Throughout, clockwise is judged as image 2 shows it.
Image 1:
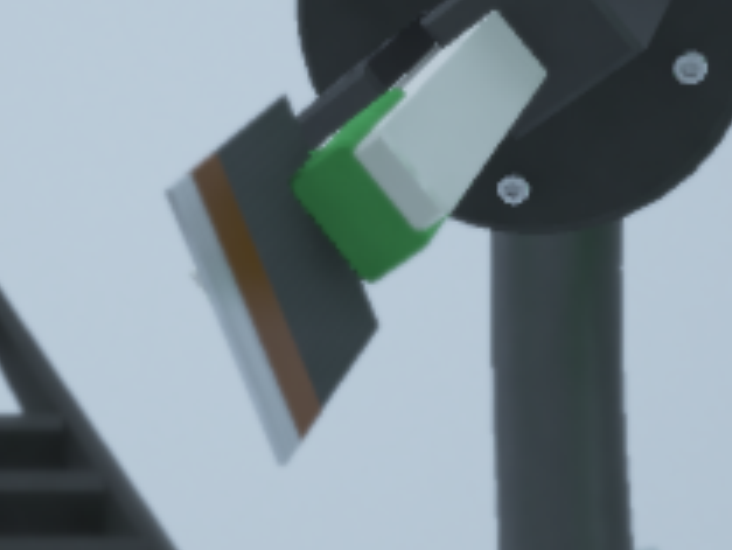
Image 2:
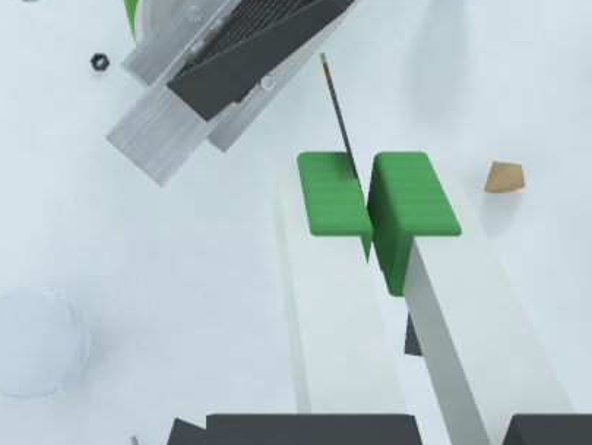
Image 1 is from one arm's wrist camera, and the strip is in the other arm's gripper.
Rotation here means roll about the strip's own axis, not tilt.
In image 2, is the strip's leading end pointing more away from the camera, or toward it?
Away
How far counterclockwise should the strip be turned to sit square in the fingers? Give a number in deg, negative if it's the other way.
-19
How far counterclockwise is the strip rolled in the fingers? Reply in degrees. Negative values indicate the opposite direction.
19
